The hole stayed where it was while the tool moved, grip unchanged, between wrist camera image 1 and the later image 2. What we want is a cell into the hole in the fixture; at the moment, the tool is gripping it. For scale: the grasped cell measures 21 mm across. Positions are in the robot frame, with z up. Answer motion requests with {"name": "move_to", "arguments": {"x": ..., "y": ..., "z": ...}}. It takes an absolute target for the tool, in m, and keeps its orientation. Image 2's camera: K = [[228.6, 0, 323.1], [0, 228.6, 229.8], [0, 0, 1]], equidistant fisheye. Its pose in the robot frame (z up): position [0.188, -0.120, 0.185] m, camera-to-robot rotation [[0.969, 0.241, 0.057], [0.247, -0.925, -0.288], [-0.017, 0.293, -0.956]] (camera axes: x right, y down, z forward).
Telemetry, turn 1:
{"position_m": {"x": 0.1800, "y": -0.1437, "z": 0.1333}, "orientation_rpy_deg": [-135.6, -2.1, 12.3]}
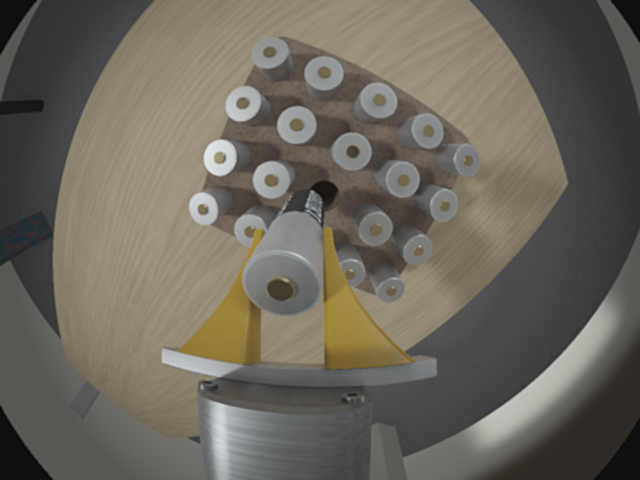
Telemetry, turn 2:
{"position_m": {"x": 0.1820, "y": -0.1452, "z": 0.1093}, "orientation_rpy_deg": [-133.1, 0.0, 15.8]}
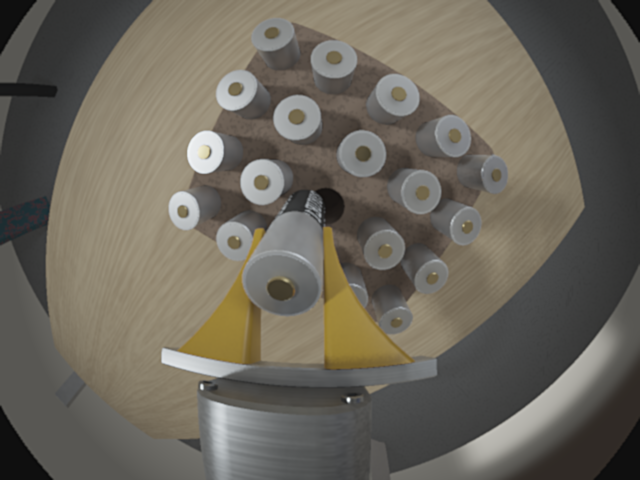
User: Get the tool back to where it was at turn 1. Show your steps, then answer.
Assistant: Now at {"x": 0.1820, "y": -0.1452, "z": 0.1093}
Move by {"x": -0.0020, "y": 0.0015, "z": 0.0240}
x: 0.1820 - 0.0020 = 0.1800
y: -0.1452 + 0.0015 = -0.1437
z: 0.1093 + 0.0240 = 0.1333
Answer: {"name": "move_to", "arguments": {"x": 0.1800, "y": -0.1437, "z": 0.1333}}

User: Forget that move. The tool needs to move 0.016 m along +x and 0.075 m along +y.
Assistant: {"name": "move_to", "arguments": {"x": 0.1980, "y": -0.0702, "z": 0.1093}}
